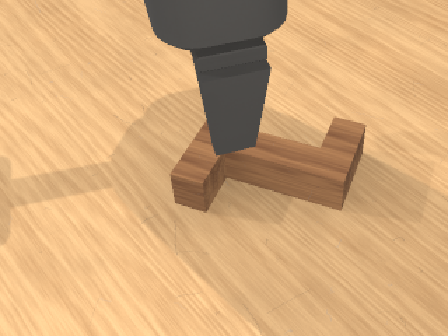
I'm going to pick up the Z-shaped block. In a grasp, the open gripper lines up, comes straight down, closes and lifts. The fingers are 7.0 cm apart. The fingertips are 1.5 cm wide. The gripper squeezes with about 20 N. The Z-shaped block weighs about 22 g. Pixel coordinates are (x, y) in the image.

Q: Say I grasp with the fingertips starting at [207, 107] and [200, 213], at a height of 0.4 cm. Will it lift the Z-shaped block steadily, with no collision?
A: Yes.
